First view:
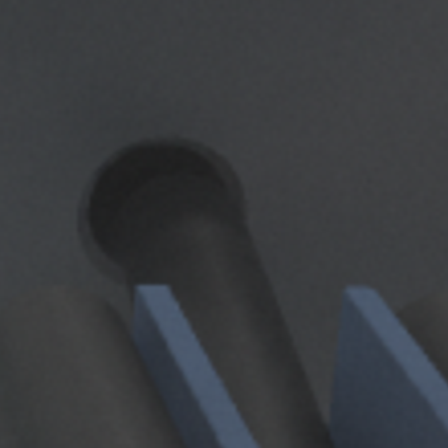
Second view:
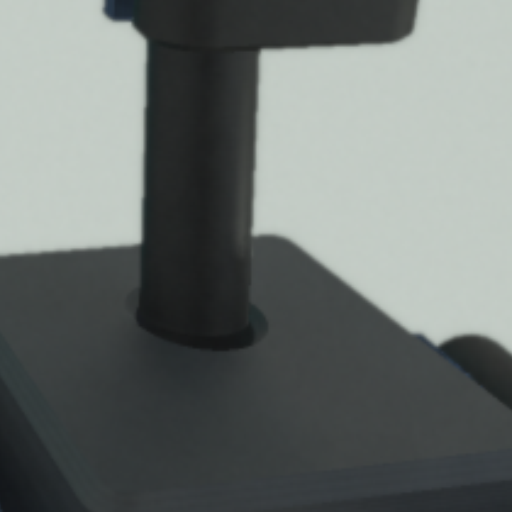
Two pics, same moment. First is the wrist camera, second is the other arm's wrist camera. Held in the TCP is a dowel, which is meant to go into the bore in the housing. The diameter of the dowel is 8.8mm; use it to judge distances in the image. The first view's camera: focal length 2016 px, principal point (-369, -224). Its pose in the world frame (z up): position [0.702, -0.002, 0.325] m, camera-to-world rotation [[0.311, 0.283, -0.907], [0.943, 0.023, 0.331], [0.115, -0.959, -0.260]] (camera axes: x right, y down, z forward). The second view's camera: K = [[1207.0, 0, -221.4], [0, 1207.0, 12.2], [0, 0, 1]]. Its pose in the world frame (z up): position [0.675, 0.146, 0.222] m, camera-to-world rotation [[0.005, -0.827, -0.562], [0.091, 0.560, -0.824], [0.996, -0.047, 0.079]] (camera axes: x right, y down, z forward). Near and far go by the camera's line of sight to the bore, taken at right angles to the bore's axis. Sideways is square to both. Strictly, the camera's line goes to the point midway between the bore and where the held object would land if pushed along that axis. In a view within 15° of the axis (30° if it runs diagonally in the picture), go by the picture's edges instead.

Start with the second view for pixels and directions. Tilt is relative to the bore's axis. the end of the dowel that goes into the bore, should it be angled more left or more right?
left

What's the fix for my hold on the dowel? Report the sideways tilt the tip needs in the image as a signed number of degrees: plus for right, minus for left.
-4°

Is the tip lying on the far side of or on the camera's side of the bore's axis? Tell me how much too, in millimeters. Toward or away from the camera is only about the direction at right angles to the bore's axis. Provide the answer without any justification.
1.5 mm to the camera's side

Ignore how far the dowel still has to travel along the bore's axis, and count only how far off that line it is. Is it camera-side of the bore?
Yes.

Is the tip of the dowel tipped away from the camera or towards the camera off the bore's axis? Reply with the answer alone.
Towards
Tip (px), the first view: (180, 232)
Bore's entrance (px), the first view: (161, 215)
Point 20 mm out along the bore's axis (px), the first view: (251, 363)
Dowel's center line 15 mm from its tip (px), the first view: (215, 343)
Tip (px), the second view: (193, 314)
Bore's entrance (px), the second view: (195, 313)
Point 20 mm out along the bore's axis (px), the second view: (222, 93)
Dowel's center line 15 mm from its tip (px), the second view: (199, 141)
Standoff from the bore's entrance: 0.7 mm
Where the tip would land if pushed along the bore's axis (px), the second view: (192, 321)
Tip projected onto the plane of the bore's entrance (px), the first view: (177, 228)
